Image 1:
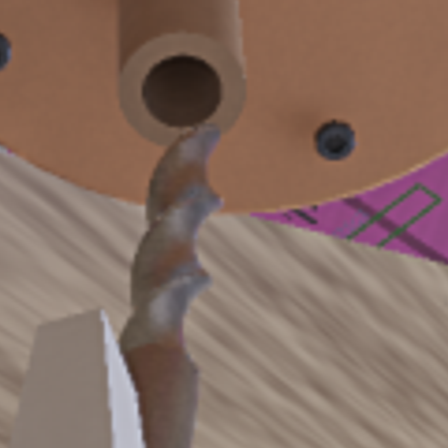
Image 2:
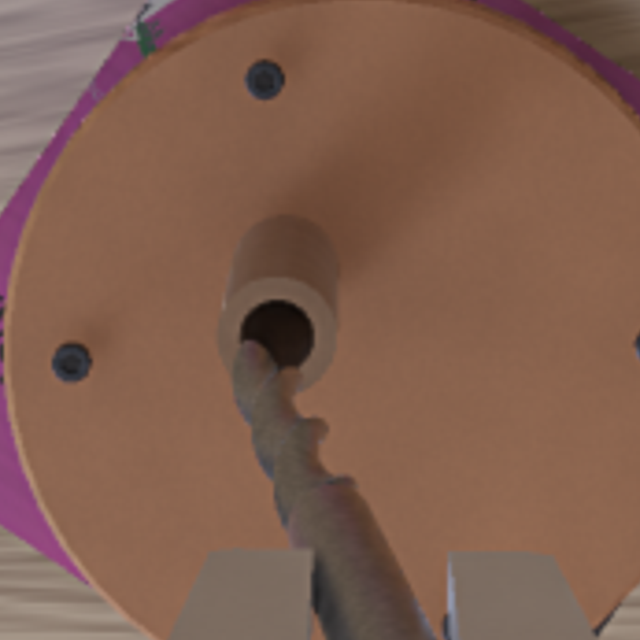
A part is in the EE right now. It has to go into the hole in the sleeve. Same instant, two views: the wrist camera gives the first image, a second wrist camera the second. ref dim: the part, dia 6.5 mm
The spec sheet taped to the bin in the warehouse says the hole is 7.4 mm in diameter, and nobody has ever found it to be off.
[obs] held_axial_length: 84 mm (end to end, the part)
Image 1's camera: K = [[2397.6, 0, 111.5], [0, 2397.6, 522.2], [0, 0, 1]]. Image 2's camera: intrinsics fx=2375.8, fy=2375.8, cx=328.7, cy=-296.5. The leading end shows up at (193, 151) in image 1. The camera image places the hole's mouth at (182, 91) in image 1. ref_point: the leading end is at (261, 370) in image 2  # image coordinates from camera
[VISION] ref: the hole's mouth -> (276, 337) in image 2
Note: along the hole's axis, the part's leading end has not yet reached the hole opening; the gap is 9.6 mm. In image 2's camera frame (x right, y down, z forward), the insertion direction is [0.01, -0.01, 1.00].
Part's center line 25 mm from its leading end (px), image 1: (174, 263)
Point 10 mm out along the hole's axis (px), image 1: (184, 143)
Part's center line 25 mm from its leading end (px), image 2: (294, 446)
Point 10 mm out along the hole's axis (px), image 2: (272, 367)
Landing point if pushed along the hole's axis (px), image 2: (265, 341)
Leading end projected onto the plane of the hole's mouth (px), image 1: (190, 100)
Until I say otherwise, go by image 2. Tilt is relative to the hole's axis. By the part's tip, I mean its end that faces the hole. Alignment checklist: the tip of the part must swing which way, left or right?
right
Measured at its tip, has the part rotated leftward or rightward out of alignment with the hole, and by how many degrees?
Leftward, 8°
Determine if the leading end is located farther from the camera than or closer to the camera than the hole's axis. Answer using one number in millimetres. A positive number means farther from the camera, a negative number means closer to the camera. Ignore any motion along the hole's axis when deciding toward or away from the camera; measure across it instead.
0.6
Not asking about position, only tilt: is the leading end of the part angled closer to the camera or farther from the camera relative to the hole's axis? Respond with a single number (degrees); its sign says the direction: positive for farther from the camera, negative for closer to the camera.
4
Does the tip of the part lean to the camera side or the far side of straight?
It leans to the far side, by 4°.
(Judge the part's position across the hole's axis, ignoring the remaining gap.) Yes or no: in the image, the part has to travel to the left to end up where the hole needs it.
No
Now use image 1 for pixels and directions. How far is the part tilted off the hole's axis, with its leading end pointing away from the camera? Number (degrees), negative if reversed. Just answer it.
8
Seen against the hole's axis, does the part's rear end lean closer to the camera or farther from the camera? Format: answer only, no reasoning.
Closer
